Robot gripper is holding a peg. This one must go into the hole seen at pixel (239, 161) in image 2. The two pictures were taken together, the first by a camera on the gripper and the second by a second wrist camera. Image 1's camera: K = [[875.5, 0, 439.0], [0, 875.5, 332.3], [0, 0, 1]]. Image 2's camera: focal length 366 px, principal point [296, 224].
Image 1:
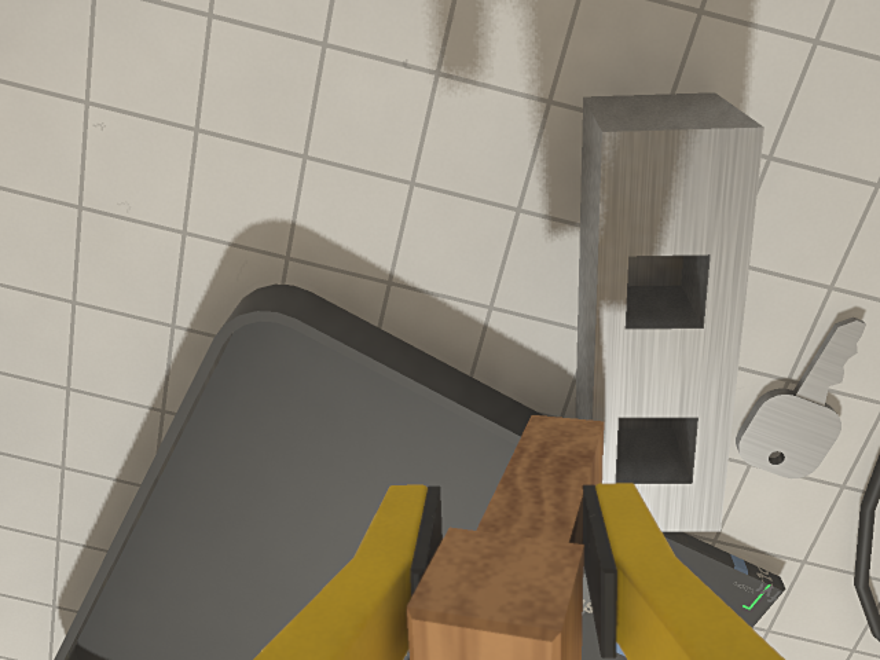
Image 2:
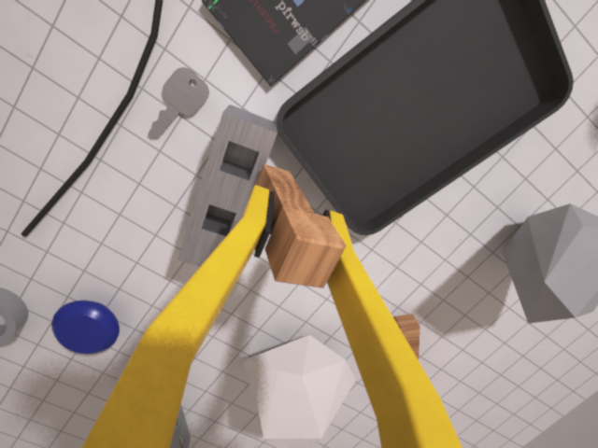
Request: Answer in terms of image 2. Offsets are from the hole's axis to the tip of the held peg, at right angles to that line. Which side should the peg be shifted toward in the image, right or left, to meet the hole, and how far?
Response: Left, 16.0 mm
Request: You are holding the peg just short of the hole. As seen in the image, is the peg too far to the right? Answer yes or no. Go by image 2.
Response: Yes
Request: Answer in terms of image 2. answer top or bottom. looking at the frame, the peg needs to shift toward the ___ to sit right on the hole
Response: top
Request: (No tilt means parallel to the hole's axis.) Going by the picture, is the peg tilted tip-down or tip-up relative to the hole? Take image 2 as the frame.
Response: tip-up
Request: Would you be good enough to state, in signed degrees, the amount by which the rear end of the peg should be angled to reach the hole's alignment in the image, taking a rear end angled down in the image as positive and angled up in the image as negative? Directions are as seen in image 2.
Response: -9°
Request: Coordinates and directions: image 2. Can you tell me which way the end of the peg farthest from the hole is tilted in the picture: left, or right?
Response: Right
